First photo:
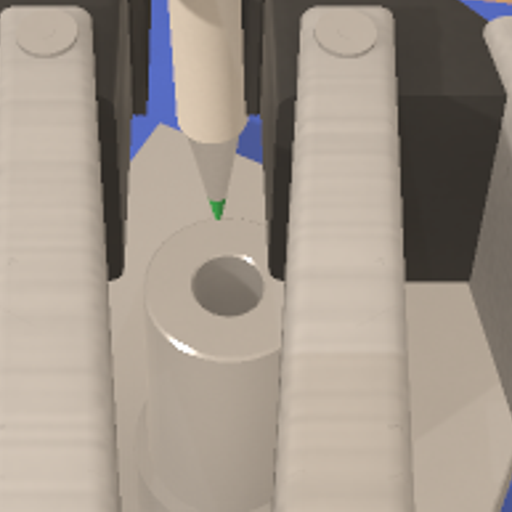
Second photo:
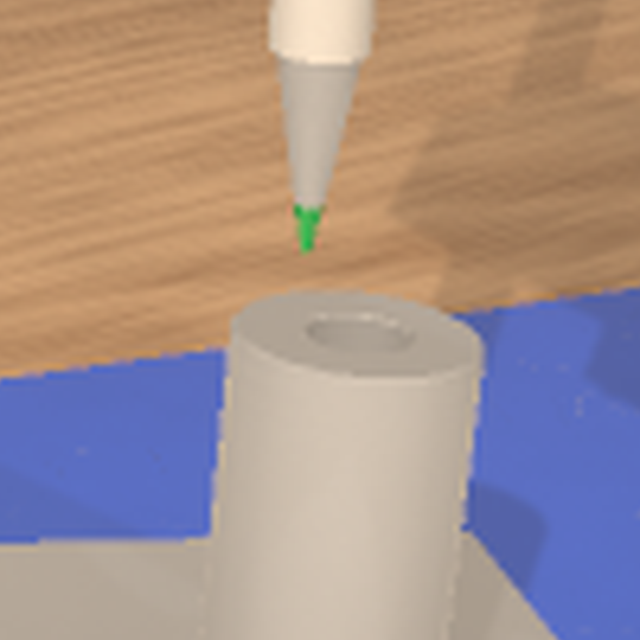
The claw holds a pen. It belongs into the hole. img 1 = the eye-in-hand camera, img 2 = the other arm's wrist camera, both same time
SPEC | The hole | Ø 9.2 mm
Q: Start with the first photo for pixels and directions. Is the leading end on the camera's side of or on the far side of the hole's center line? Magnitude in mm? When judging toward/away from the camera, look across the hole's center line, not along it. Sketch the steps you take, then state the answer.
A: The first photo: leading end at (218,217), hole at (228,284)
The second photo: leading end at (305,252), hole at (358,332)
Let g be the gap along the axis, d the offset away from the first photo's camera, and s the offset to the right in the first photo
s ≈ -1.4 mm
In the first photo it looks 8.2 mm out along the axis: 0.6 g + 0.8 d + 0.01 s = 8.2
In the second photo it looks 6.4 mm out along the axis: 0.94 g + 0.24 d + 0.25 s = 6.4
Solving: g = 5.6 mm, d = 6.0 mm
Answer: Far side, 6.0 mm
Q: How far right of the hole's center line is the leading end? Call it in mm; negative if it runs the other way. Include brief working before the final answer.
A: Leading end at (218,217), hole at (228,284)
Gap along the axis ≈ 5.6 mm
Pushed straight in, it lands at (217,245)
Its miss has a component of 11.1 px left
Scale that way ≈ 7.65 px/mm
Offset = 11.1 / 7.65 = 1.5 mm
Answer: -1.5
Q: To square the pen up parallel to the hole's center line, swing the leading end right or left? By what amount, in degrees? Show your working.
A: Leading end at (218,217)
30 mm back along its center line: (208,47)
If it were straight, that would be at (220,47)
The difference has a component of 11.7 px left
At about 8.45 px/mm, that's 11.7 / 8.45 = 1.4 mm
Its top leans asin(1.4 / 30) = 3° that way, so its leading end points right
Answer: Left, 3 degrees
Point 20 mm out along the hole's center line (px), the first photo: (230,178)
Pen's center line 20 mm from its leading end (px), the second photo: (320,30)
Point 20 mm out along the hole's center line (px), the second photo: (383,110)
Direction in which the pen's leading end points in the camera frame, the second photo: [-0.04, 0.94, 0.34]
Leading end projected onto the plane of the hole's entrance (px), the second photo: (299,313)
